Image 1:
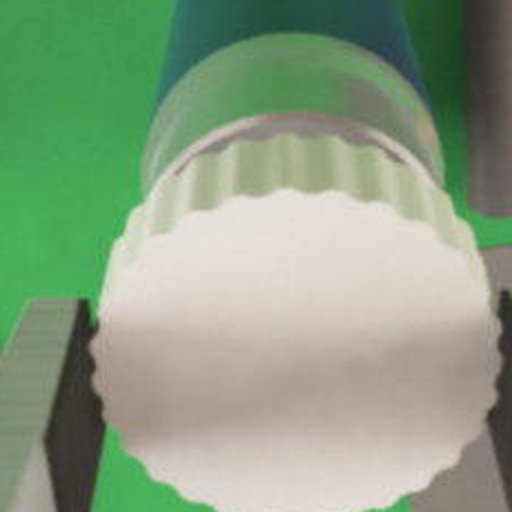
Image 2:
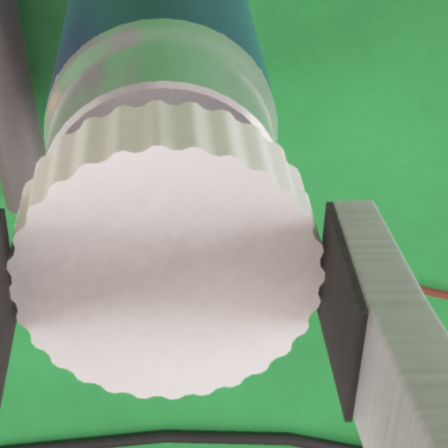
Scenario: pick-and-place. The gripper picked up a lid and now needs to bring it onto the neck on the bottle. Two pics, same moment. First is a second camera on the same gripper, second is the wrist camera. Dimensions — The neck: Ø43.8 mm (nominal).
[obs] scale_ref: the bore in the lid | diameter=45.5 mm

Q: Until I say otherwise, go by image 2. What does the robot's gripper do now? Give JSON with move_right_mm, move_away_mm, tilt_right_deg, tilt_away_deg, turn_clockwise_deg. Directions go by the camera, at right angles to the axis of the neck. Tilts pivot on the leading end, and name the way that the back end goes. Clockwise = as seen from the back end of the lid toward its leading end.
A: {"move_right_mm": -0.2, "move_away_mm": 0.0, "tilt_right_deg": 0, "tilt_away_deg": 0, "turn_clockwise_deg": 0}
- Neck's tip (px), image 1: [295, 260]
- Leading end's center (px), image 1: [295, 308]
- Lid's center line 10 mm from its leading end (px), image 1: [296, 352]
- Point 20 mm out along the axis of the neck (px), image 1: [298, 343]
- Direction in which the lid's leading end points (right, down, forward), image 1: [-0.01, -0.56, 0.83]
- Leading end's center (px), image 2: [164, 233]
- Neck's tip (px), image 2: [162, 195]
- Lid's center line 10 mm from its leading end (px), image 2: [165, 268]
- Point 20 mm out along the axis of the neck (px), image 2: [164, 260]
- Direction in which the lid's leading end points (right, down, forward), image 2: [-0.02, -0.57, 0.82]
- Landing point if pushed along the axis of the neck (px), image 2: [163, 195]
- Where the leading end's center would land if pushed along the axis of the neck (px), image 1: [294, 260]
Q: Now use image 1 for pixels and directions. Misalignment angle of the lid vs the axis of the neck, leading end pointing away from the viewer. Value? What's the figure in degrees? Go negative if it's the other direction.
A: 0
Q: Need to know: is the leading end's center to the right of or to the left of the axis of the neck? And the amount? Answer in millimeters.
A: 0 mm
